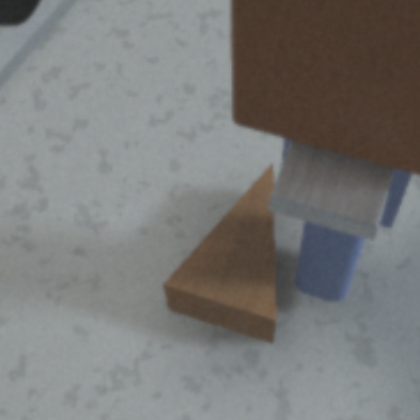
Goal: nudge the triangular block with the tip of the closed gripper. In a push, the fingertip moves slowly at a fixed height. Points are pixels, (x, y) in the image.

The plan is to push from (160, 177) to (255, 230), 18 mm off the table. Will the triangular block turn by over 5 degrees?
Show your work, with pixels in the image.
In the image, it goes mostly right.
The center of mass is at (238, 266). Projected to the push's height, it's at (238, 259).
The push's line passes above the center of mass.
Pushing right, above the center of mass, turns it clockwise.
Answer: Yes.
